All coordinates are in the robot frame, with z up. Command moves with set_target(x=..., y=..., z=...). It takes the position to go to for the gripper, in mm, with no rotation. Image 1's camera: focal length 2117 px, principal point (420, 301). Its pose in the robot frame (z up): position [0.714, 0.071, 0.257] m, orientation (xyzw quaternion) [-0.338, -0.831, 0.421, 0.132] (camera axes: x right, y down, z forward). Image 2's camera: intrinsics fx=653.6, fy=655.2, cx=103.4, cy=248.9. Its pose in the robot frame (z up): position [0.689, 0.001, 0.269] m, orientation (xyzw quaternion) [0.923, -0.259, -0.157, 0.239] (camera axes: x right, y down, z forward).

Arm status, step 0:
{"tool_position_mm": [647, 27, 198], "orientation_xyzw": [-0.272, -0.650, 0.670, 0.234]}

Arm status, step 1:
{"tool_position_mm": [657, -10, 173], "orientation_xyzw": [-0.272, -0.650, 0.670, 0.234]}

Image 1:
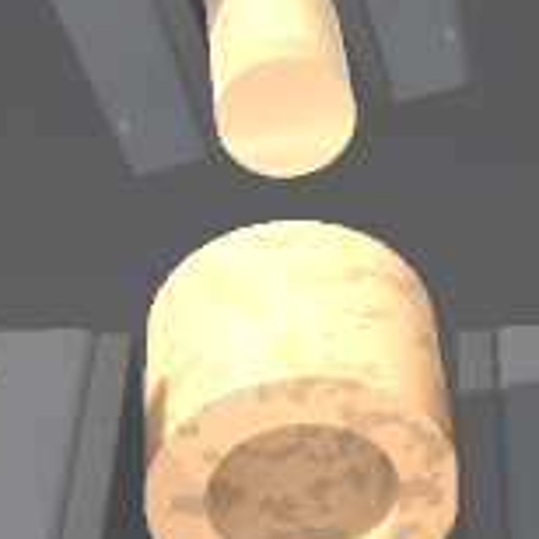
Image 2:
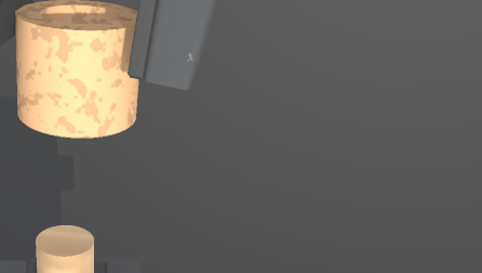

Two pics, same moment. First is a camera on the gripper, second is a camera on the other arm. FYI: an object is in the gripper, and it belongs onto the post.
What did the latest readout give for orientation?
[-0.272, -0.650, 0.670, 0.234]

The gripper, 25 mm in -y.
set_target(x=657, y=-35, z=173)

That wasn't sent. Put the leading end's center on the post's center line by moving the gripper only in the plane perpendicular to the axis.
set_target(x=656, y=-9, z=176)
